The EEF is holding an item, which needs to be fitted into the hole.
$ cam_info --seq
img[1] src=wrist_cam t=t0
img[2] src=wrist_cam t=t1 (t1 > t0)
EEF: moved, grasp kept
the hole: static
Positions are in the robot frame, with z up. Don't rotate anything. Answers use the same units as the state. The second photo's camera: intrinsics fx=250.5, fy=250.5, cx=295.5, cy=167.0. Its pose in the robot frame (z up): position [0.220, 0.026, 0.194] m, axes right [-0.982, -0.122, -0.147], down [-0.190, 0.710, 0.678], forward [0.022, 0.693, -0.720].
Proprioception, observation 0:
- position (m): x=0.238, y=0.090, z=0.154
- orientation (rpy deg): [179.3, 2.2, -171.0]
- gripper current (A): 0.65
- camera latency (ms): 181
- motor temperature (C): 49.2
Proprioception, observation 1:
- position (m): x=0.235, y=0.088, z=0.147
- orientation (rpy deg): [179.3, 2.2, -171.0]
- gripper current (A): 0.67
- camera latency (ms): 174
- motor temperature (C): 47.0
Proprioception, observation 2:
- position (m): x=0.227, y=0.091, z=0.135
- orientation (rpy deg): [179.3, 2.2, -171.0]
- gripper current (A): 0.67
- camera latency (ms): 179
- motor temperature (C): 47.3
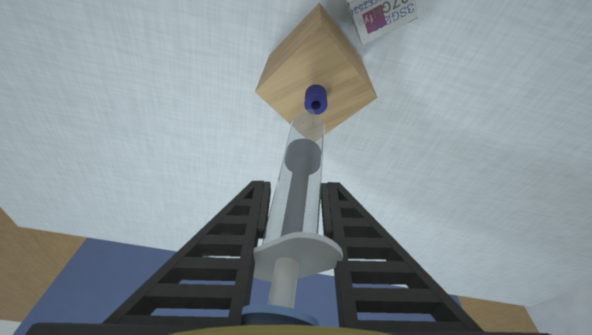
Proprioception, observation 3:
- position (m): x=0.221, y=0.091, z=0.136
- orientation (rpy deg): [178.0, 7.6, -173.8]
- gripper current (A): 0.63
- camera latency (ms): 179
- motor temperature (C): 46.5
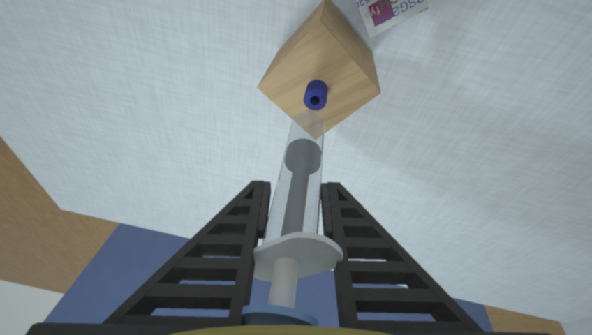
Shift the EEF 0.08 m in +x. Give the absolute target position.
x=0.301, y=0.091, z=0.136

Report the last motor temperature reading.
46.5 C
